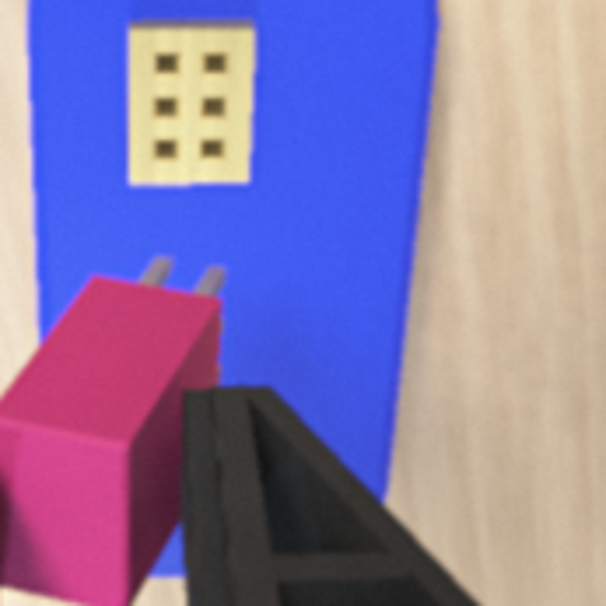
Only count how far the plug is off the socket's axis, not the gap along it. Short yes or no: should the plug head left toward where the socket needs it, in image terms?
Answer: No
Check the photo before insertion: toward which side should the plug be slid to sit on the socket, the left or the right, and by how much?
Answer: The right, 1.4 mm
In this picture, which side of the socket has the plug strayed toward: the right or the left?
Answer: It has strayed toward the left.
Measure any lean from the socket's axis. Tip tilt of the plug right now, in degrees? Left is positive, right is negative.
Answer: -20°
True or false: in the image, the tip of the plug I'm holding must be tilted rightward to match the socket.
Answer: False
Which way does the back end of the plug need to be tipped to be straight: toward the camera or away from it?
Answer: The back end needs to be tipped away from the camera.
